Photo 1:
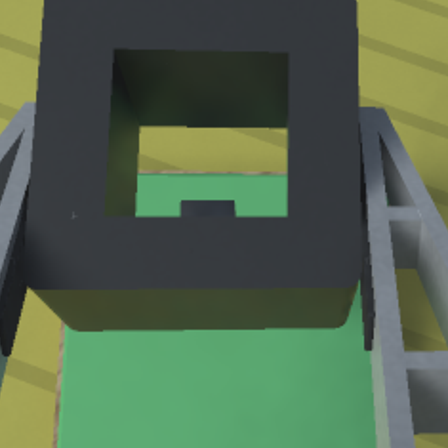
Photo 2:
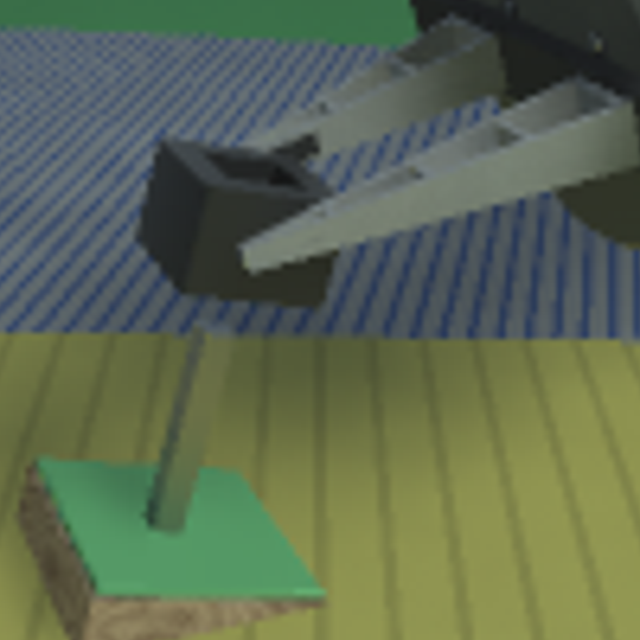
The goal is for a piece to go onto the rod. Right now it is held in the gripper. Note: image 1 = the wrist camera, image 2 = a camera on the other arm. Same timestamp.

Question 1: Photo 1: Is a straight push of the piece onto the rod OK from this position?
Yes. It's lined up and straight, so guide it straight on.
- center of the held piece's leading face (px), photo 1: (212, 196)
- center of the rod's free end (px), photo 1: (207, 226)
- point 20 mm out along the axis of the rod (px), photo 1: (195, 176)
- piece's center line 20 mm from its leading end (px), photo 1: (200, 137)
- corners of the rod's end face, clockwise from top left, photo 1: (180, 200), (234, 200), (233, 251), (178, 252)
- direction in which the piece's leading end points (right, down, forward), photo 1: [-0.13, 0.31, 0.94]
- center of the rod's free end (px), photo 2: (215, 328)
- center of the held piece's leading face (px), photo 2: (226, 272)
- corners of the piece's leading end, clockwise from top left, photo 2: (132, 236), (266, 252), (324, 310), (179, 295)
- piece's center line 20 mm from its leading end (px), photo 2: (251, 178)
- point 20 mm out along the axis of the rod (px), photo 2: (240, 236)
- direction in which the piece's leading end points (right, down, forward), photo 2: [-0.24, 0.91, 0.35]
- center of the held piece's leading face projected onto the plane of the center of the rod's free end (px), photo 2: (212, 325)
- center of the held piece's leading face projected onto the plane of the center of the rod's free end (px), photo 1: (217, 223)
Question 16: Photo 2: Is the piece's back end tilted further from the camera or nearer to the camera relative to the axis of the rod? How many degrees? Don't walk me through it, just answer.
0°
